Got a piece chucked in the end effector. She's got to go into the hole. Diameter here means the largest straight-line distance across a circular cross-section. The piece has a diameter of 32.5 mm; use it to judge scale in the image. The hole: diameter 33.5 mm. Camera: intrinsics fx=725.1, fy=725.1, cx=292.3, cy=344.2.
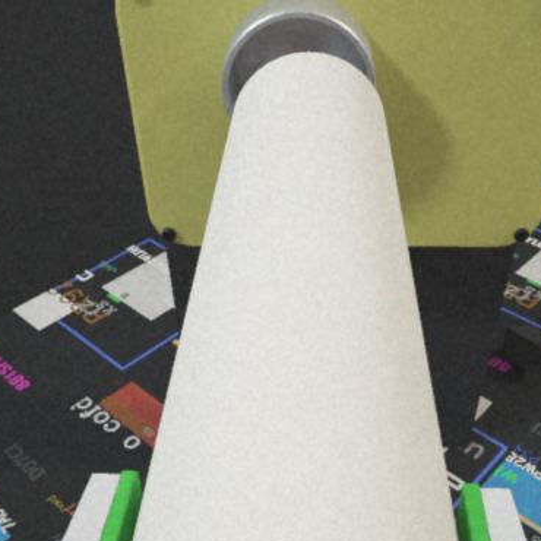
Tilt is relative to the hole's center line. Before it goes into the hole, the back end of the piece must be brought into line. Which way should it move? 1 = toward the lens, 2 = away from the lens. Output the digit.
2

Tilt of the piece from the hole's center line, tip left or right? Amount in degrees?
right, 1°

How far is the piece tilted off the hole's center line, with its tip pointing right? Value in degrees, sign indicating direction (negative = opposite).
1

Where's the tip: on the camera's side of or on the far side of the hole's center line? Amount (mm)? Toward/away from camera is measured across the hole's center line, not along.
camera's side, 1.0 mm

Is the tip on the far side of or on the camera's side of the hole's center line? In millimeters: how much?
camera's side, 1.0 mm

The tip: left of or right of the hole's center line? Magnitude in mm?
right, 2.4 mm

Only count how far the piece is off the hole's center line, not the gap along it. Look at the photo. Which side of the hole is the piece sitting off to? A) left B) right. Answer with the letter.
B
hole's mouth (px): (298, 91)
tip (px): (308, 130)
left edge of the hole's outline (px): (228, 90)
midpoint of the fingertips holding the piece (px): (298, 517)
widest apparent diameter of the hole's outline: 141 px
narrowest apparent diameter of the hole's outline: 137 px
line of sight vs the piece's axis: 23°
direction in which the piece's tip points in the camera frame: [0.03, -0.64, 0.77]
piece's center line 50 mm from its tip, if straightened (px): (308, 270)
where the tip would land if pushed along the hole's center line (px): (308, 87)
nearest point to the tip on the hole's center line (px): (297, 134)
